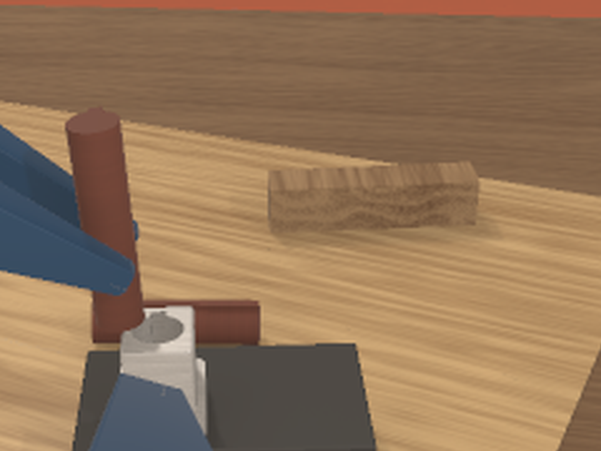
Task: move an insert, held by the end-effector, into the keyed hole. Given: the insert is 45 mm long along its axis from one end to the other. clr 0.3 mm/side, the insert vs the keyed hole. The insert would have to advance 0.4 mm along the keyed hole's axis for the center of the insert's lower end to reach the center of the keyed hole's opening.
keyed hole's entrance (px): [157, 329]
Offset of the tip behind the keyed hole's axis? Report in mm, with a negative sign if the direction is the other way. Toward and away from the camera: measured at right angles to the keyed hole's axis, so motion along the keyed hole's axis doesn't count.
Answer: 5.0
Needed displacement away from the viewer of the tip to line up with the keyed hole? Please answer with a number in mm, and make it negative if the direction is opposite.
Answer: -5.0
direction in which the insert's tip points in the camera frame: [0.09, 0.81, 0.58]
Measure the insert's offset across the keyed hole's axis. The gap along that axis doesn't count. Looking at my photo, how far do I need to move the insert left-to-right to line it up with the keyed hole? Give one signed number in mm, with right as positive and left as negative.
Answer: +7.7 mm
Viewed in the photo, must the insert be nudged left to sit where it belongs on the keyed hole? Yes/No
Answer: No
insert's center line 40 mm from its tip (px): [95, 145]
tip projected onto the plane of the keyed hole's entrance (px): [120, 320]
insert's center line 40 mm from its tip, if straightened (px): [104, 143]
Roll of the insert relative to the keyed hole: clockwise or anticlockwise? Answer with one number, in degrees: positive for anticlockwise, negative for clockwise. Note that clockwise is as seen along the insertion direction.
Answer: 0
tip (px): [120, 318]
